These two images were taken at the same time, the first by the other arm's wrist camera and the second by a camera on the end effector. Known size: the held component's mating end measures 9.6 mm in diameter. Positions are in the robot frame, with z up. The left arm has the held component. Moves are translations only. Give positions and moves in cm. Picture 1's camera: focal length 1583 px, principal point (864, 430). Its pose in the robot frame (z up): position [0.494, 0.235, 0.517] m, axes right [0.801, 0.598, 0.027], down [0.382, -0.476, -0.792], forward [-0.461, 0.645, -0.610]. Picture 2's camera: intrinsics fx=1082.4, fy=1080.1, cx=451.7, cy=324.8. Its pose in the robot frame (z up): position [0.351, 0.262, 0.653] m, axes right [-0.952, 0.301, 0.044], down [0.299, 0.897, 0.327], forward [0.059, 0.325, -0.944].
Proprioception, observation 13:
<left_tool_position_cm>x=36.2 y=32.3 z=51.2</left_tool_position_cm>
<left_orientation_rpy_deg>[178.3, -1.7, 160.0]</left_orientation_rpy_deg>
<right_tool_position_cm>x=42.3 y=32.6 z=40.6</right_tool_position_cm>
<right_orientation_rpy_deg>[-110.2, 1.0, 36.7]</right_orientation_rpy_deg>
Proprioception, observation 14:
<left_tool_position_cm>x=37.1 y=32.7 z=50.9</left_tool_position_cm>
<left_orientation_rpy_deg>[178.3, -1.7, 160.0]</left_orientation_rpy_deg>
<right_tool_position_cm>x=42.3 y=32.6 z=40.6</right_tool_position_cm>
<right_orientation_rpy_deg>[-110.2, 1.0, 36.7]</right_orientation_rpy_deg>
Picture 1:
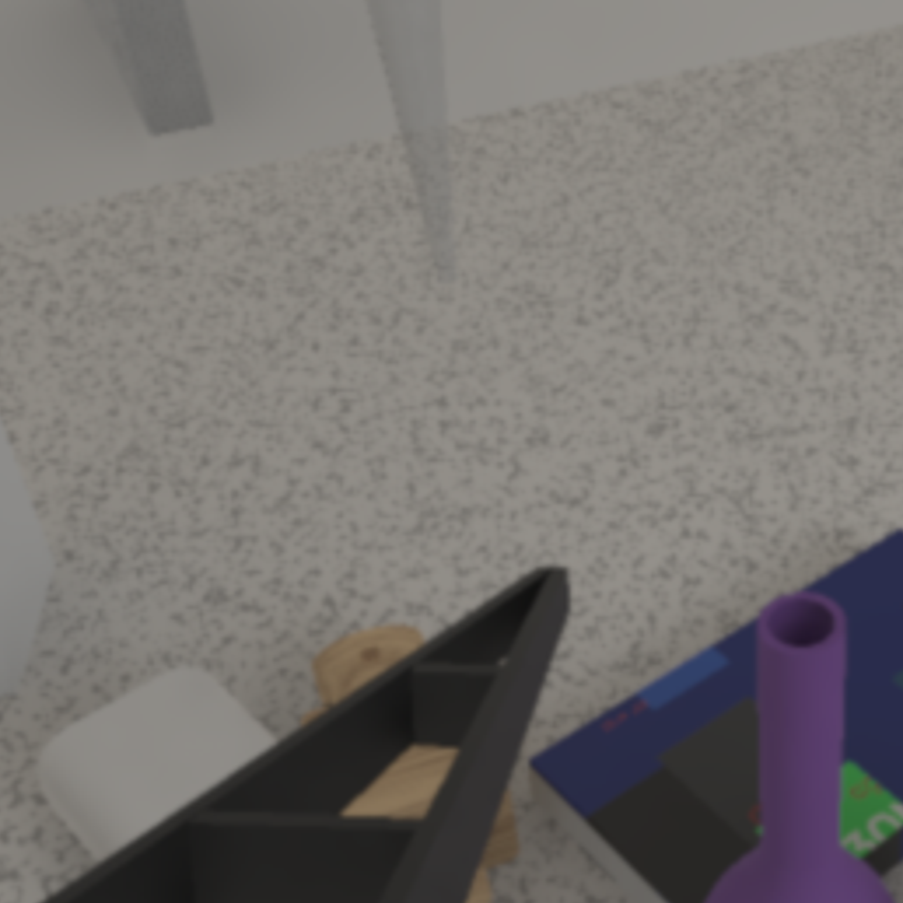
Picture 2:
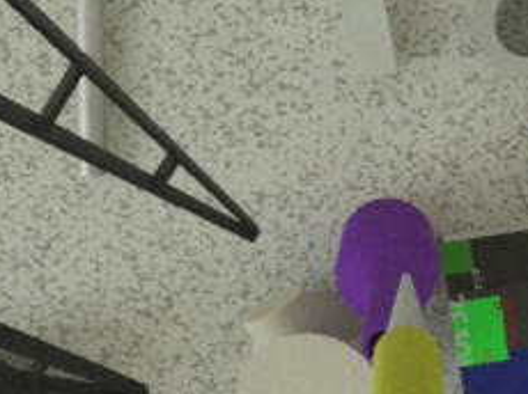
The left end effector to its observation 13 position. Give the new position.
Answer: x=36.2 y=32.3 z=51.2
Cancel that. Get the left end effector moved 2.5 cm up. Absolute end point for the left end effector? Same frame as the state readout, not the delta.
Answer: x=37.1 y=32.7 z=53.4
